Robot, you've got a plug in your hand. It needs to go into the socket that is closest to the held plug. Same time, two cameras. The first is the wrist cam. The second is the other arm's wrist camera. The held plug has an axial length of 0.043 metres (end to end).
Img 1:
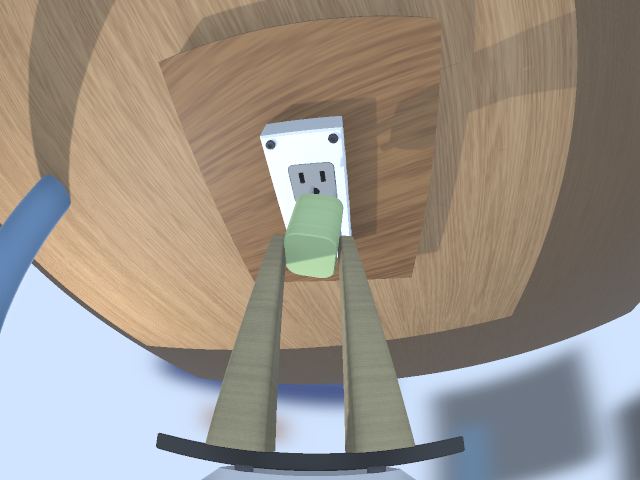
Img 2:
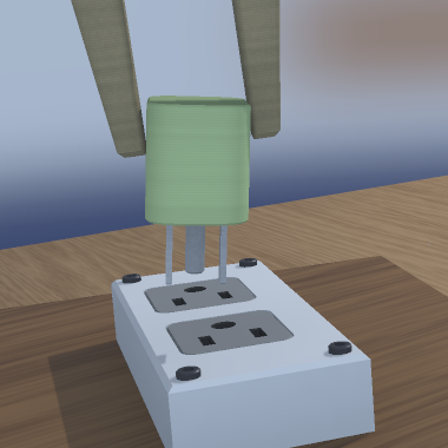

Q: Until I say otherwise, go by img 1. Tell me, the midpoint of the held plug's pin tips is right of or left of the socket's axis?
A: right
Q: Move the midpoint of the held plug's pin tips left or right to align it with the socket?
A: left
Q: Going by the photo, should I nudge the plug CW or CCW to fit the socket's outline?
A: Nudge it 9° CCW.
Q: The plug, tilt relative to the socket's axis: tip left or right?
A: right
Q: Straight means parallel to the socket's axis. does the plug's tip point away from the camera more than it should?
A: no
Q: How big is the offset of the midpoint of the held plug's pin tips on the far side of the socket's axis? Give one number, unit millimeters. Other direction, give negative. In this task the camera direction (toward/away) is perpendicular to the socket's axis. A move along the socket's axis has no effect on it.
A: -2
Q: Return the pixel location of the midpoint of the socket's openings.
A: (313, 184)
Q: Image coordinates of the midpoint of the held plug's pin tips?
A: (323, 198)
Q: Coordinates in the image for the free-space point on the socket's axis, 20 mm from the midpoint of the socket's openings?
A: (310, 204)
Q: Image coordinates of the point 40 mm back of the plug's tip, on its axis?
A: (311, 252)
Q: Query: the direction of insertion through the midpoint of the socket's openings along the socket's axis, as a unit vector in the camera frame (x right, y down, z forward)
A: [0.06, -0.73, 0.68]
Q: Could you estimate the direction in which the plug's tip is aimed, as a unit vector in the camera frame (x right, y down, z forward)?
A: [0.16, -0.74, 0.65]
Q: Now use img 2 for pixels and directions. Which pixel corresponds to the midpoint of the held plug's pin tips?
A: (195, 277)
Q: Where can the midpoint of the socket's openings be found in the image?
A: (228, 331)
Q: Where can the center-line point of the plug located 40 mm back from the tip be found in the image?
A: (198, 114)
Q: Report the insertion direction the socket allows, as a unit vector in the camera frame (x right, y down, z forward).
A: [0.05, 0.99, 0.15]
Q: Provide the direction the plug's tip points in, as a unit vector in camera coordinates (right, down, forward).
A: [-0.04, 0.99, 0.11]
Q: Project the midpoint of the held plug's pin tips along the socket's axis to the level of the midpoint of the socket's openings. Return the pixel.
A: (200, 335)
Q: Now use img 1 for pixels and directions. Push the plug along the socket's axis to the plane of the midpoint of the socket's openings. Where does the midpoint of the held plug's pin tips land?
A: (324, 183)
